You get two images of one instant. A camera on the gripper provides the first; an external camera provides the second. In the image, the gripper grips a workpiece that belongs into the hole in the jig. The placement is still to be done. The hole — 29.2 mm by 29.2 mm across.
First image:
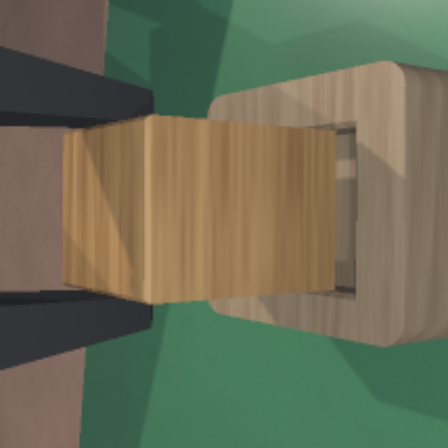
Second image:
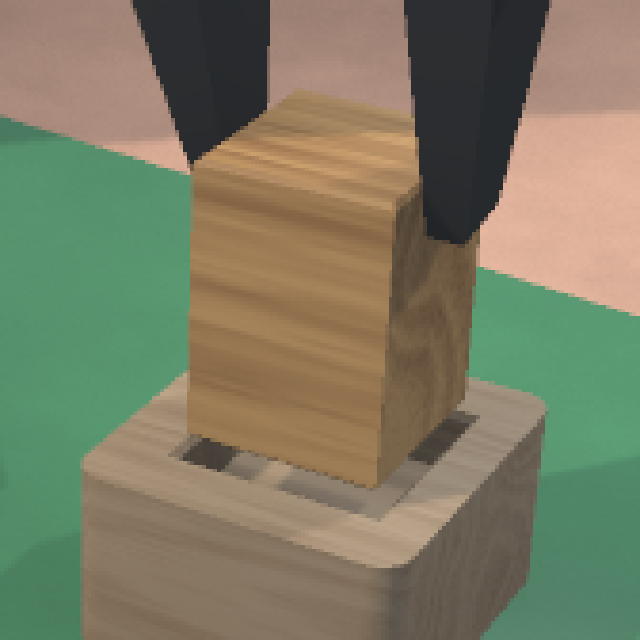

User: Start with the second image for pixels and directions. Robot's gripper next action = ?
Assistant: It's lined up and straight, so guide it straight in.
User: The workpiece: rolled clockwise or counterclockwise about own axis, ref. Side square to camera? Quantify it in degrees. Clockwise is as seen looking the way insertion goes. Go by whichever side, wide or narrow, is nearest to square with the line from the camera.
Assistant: clockwise, 25.0 deg
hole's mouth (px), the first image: [290, 210]
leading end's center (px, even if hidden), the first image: [281, 210]
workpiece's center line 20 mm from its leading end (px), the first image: [197, 209]
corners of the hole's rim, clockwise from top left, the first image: [239, 140], [352, 126], [351, 294], [239, 279]
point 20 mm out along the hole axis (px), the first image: [208, 209]
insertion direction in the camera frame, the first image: [0.87, 0.00, 0.50]
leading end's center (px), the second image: [326, 419]
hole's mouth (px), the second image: [325, 436]
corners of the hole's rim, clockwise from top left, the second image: [177, 454], [279, 364], [471, 418], [377, 516]
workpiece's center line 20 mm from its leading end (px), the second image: [334, 286]
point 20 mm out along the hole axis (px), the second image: [333, 303]
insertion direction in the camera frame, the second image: [0.02, 0.86, 0.51]
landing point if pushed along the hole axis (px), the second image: [325, 435]
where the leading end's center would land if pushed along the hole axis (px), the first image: [290, 210]
